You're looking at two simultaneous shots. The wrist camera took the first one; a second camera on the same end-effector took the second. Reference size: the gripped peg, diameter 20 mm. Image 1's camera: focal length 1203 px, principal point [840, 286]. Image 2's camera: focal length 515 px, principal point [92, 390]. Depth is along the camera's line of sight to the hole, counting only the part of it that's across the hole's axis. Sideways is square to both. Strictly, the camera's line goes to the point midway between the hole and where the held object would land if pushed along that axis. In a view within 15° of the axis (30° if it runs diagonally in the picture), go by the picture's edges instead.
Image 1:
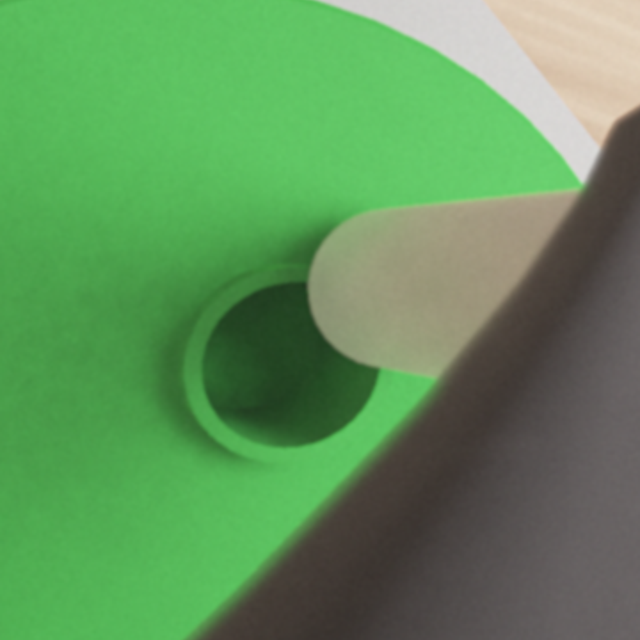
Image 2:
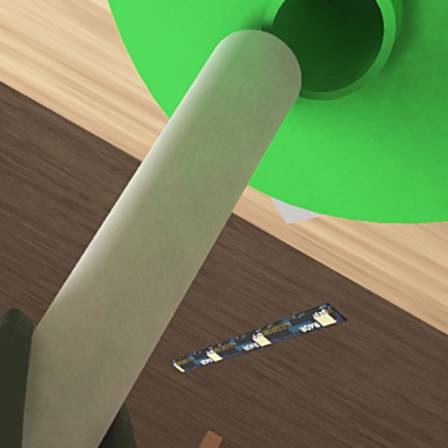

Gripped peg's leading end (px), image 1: [392, 288]
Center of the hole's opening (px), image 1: [295, 365]
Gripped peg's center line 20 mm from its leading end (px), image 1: [453, 290]
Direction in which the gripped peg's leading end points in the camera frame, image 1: [-0.63, -0.02, 0.77]
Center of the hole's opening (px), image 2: [323, 39]
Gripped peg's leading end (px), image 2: [253, 77]
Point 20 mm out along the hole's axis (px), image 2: [284, 107]
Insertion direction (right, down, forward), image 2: [0.49, -0.82, 0.31]
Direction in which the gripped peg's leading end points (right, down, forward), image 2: [0.49, -0.84, 0.23]
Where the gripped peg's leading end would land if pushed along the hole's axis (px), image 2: [257, 72]
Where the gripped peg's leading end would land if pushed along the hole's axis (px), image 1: [386, 286]
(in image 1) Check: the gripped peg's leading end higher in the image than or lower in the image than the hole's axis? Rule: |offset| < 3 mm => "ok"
Higher
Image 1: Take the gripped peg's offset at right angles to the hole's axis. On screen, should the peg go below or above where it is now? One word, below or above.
below
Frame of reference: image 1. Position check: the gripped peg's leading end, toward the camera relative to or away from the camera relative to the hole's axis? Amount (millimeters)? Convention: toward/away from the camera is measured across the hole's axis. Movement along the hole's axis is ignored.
5.6 mm away
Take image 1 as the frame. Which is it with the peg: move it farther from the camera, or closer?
Move it closer to the camera, 5.6 mm.
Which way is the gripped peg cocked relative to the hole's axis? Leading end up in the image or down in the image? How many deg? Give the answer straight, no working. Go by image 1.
5 degrees down
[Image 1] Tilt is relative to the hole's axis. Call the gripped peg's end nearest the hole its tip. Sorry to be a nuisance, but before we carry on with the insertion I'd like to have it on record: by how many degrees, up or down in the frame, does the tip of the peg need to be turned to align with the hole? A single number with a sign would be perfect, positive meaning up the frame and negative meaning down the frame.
+5°
